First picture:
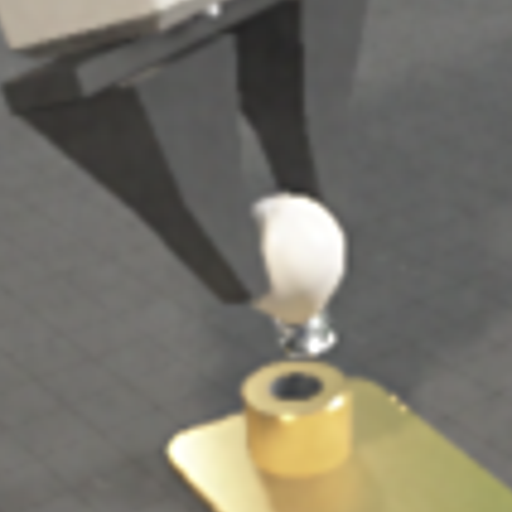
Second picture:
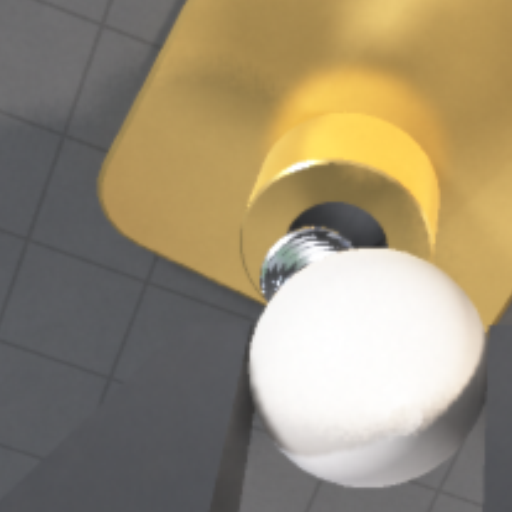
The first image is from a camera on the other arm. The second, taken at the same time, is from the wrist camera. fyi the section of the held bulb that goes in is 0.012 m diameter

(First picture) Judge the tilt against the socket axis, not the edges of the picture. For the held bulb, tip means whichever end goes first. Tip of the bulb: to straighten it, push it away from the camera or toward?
Toward
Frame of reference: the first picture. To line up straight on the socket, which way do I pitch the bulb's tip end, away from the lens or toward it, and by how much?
Toward the lens, 19°
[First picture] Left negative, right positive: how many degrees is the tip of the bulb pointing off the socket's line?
8°
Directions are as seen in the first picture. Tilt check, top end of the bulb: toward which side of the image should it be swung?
Right
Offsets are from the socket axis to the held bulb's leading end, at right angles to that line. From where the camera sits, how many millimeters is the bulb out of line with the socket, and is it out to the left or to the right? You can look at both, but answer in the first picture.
3 mm, to the right
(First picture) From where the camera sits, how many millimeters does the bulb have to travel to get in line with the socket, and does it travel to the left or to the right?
3 mm, to the left
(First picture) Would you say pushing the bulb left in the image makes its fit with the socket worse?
No
